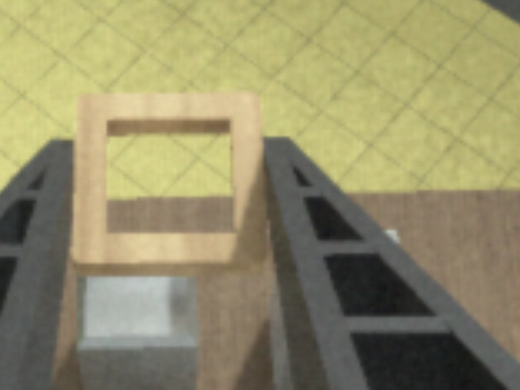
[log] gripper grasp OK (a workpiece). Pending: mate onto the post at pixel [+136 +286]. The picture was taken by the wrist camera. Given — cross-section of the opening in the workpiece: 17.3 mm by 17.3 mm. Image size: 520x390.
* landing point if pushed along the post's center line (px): (169, 212)
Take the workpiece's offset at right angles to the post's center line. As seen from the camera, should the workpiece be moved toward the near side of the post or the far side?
near
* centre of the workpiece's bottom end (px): (169, 190)
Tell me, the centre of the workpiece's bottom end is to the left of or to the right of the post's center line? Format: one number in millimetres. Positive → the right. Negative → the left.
5.0
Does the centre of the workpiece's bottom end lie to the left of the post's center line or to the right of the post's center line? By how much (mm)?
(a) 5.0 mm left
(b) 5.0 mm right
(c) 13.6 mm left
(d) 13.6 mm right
b
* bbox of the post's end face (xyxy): [85, 239, 188, 336]
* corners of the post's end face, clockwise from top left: (86, 241), (185, 239), (188, 334), (85, 336)
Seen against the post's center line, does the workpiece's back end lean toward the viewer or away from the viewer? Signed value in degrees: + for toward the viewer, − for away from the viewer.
0.0
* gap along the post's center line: 6.9 mm
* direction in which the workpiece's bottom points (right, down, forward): [0.03, 0.54, 0.84]
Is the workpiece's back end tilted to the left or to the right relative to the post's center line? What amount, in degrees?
0.0°
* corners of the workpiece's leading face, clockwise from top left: (79, 111), (258, 109), (267, 276), (74, 277)
